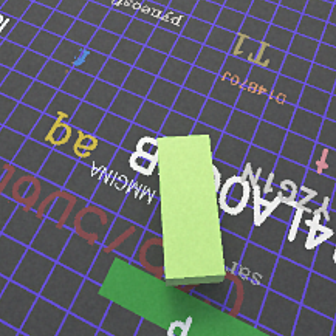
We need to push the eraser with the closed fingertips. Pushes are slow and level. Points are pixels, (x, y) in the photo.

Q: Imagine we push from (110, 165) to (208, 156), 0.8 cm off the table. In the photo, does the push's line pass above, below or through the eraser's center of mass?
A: Above it

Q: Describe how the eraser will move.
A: It slides, and turns clockwise by about 50° (seen from above).
